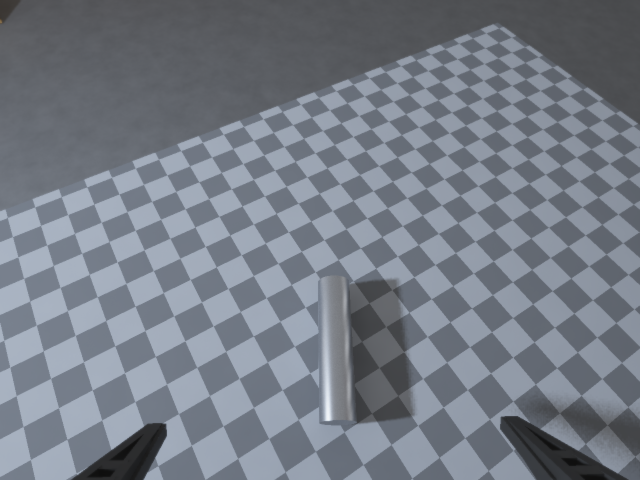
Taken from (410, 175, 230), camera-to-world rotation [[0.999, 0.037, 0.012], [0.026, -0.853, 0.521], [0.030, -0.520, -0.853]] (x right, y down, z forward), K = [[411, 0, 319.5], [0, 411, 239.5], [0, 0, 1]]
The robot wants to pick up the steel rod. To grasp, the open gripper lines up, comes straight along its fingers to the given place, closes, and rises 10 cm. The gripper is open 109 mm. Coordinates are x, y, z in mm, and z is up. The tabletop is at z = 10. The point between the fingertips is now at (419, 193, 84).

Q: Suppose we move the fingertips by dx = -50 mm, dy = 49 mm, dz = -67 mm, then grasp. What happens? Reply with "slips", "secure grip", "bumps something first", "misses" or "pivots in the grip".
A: bumps something first

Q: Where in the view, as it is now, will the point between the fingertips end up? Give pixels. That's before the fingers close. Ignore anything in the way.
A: (232, 338)
